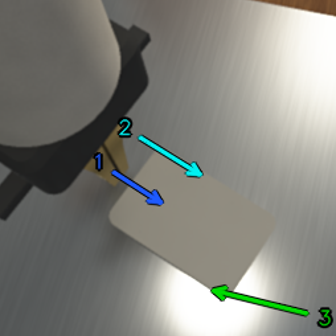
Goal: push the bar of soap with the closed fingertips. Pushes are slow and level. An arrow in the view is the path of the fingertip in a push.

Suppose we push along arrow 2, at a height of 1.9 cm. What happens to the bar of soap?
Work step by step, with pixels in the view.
The push goes from [140, 137] to [199, 174].
In the view, it goes mostly right.
The center of mass is at [193, 224].
The push's line passes above the center of mass.
Pushing right, above the center of mass, turns it clockwise.
Answer: It slides, and turns clockwise by about 20° (seen from above).
